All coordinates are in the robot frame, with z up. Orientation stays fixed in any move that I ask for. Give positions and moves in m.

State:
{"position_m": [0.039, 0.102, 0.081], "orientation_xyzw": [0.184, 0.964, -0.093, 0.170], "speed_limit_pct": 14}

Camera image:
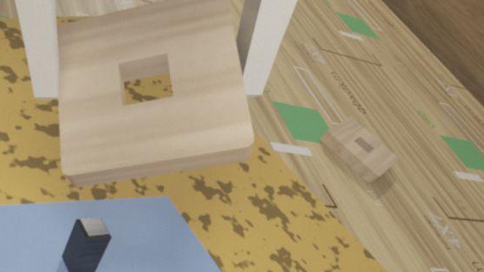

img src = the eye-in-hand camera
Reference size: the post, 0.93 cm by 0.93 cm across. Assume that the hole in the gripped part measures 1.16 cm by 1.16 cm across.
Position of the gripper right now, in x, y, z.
[0.039, 0.102, 0.081]

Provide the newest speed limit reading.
14%
